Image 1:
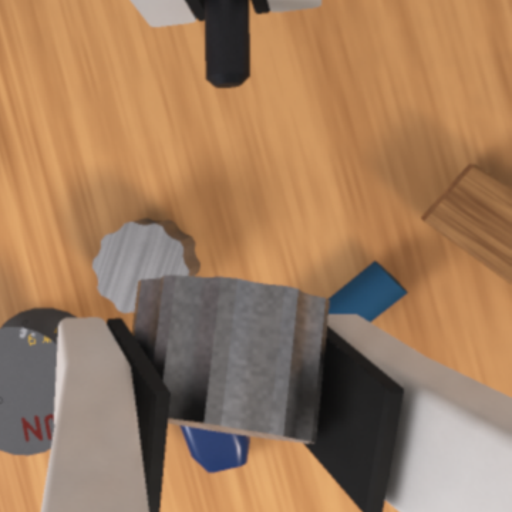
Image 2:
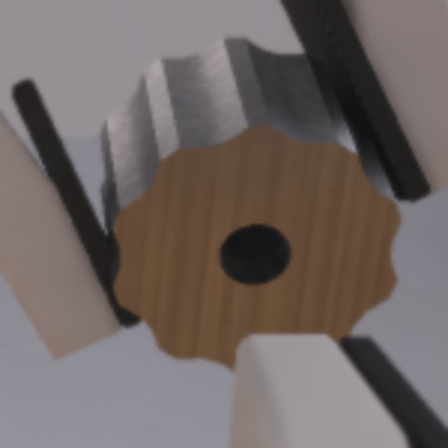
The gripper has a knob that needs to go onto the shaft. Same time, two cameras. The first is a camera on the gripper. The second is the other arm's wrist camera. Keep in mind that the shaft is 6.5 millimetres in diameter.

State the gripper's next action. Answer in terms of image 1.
Tilt the knob's rear end 6.8 degrees right and 10.8 degrees away from the camera, pivoting on its leading end. Then push it straight on.

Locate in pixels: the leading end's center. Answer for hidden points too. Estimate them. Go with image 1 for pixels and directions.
x=230, y=294

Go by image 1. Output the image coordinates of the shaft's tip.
x=227, y=85

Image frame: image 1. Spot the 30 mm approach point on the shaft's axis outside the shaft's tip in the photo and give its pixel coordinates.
x=230, y=282

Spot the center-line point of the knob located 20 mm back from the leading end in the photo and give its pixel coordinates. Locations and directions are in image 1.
x=215, y=426

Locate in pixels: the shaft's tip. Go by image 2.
x=352, y=382

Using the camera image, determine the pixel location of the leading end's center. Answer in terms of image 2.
x=255, y=254

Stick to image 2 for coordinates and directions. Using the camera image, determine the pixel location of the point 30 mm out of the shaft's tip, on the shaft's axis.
x=259, y=261

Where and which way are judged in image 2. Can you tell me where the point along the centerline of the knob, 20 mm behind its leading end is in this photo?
x=230, y=159

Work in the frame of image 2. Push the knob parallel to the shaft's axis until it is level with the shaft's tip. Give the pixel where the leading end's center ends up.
x=353, y=382

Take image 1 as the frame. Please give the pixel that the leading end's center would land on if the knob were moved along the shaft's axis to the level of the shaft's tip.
x=227, y=85
